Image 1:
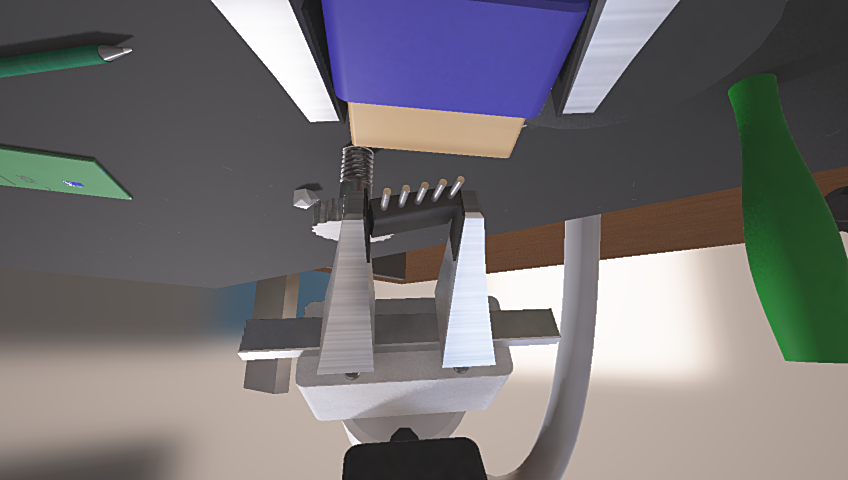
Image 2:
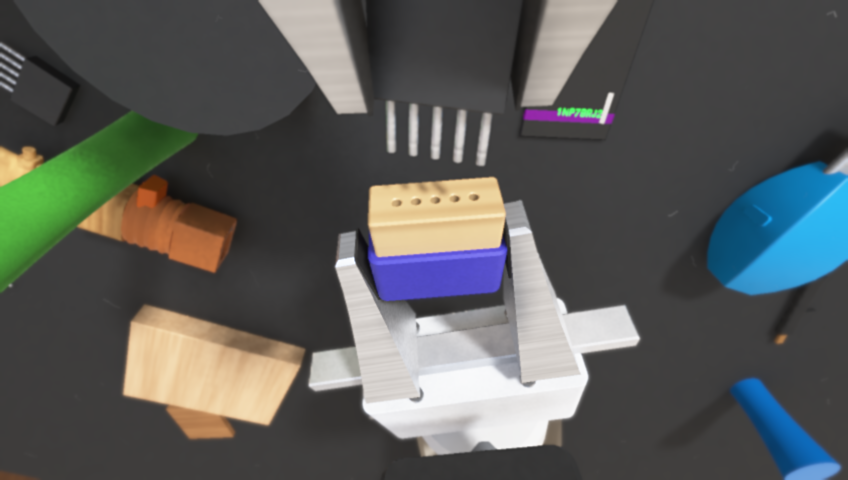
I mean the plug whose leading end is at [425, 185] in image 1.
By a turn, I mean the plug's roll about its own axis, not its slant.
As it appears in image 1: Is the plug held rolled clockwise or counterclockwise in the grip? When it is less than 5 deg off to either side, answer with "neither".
counterclockwise
